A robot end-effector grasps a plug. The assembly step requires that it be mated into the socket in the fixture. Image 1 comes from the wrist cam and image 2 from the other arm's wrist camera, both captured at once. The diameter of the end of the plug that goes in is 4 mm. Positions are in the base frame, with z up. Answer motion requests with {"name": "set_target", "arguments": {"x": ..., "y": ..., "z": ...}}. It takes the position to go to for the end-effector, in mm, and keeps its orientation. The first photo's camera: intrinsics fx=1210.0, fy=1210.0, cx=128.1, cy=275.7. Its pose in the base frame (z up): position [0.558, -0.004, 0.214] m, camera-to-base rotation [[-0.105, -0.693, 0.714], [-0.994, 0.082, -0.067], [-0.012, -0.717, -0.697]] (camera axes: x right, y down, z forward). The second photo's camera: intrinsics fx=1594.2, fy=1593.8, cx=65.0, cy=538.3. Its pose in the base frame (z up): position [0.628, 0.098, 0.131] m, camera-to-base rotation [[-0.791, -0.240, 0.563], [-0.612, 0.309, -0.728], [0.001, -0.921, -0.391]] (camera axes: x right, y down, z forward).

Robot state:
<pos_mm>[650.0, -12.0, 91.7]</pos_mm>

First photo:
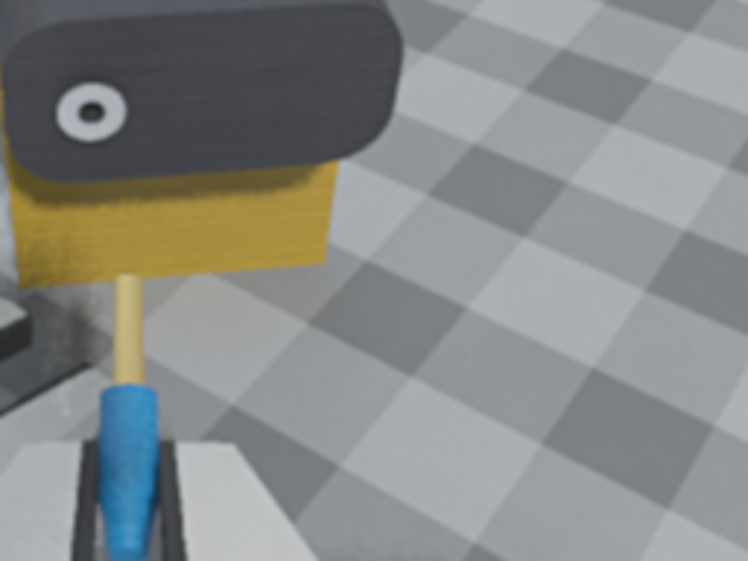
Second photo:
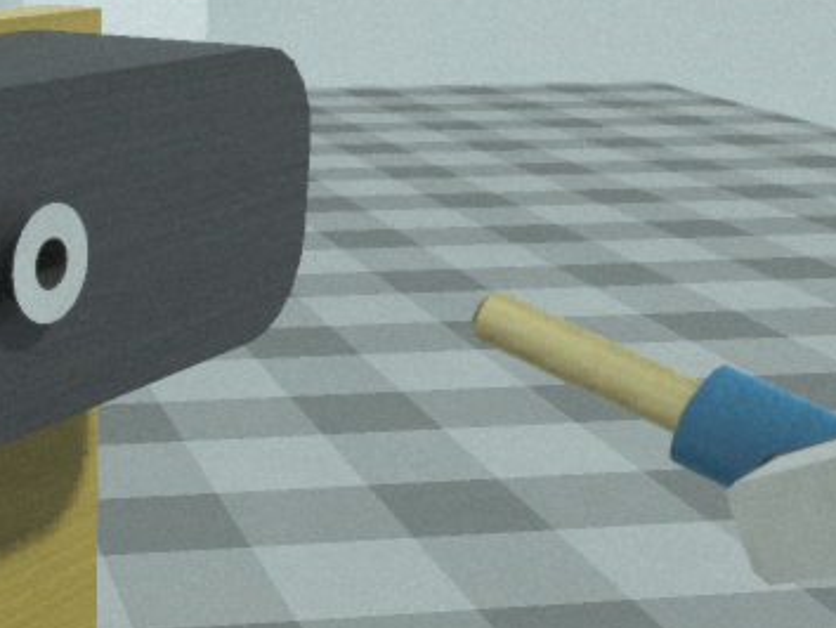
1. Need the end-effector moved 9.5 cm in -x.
{"name": "set_target", "arguments": {"x": 555.0, "y": -12.0, "z": 91.7}}
